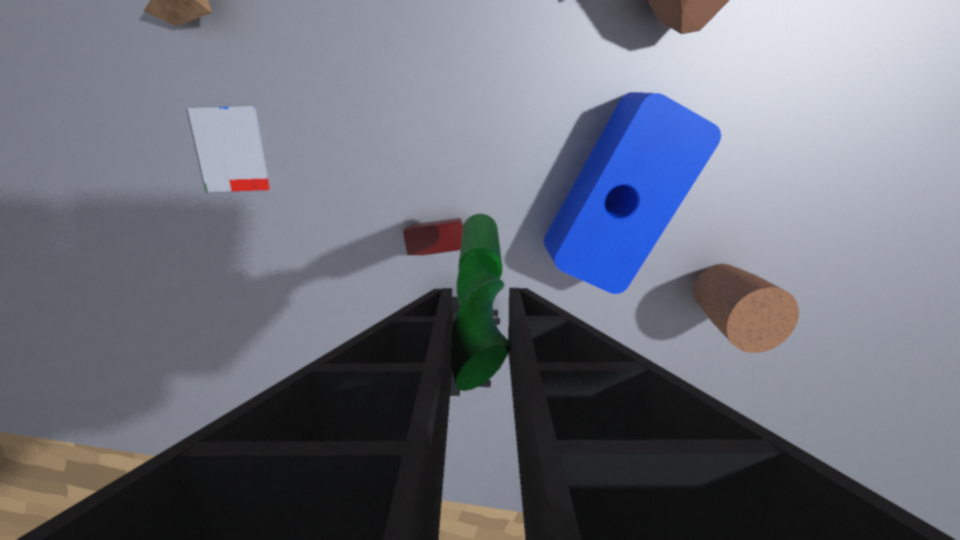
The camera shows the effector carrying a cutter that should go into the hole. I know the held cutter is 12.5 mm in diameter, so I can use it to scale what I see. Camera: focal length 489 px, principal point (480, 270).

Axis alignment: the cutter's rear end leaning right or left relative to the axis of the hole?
left

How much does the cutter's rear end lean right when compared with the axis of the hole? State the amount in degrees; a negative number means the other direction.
-4

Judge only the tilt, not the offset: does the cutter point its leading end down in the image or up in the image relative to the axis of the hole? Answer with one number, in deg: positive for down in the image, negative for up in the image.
0

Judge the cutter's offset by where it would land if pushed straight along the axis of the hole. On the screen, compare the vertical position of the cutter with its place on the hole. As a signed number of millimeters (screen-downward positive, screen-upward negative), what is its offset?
+6.6 mm

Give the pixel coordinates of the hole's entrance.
(621, 202)

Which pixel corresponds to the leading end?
(480, 229)

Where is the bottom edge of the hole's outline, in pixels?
(620, 218)

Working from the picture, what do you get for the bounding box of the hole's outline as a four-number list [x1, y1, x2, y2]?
[605, 185, 638, 218]

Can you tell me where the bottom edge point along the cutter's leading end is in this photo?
(480, 243)

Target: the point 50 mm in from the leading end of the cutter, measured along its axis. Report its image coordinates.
(480, 283)

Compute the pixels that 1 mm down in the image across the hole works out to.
2.6

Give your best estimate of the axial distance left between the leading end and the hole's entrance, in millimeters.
10.8 mm

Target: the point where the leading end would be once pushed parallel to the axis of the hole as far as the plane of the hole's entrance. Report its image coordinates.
(478, 221)
